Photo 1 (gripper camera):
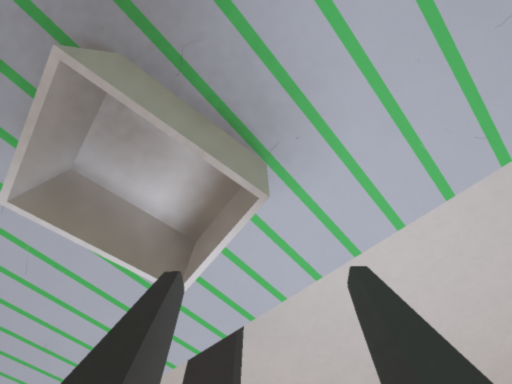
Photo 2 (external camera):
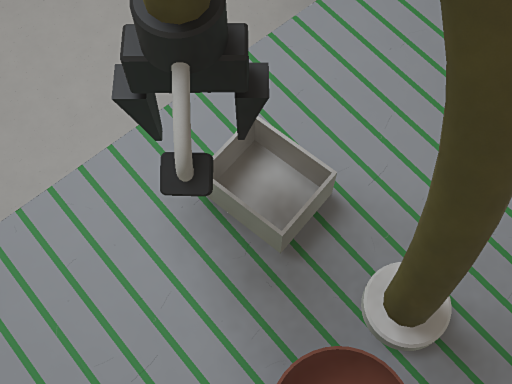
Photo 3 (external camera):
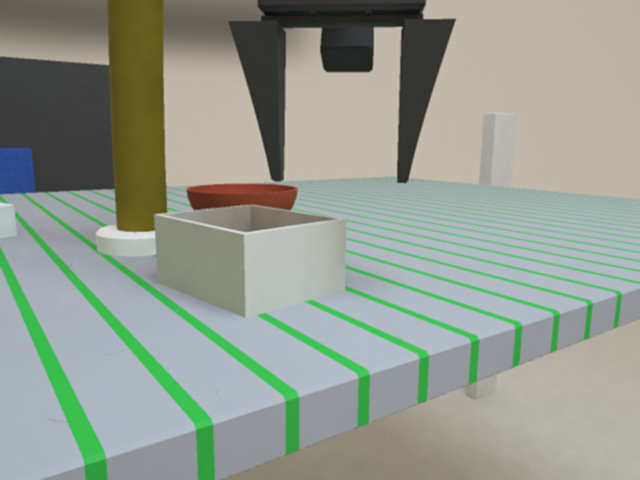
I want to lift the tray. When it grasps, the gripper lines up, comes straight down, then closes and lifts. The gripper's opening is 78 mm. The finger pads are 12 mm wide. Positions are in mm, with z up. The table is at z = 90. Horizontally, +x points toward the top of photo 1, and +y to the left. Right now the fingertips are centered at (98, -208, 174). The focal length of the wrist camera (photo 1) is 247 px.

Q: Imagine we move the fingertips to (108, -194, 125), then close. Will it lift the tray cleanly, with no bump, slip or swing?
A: Yes

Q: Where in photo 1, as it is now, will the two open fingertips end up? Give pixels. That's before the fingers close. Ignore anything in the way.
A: (180, 210) and (302, 206)
